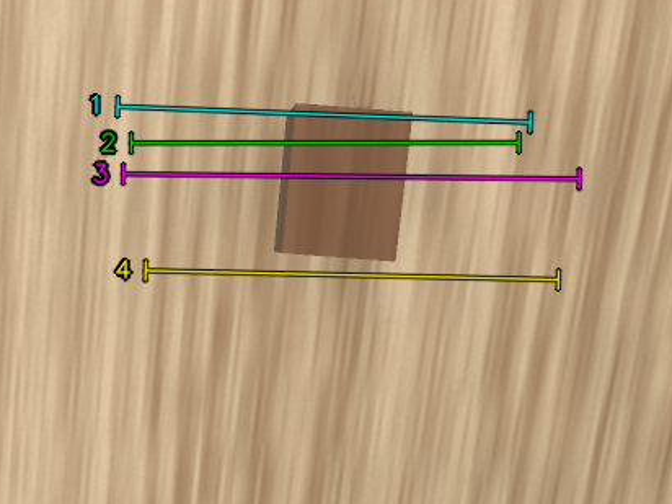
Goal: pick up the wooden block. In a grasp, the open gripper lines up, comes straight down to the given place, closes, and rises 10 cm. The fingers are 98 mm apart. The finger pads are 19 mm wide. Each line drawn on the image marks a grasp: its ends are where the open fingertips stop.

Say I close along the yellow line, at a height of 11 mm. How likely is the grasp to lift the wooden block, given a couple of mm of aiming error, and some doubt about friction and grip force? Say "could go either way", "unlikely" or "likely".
likely
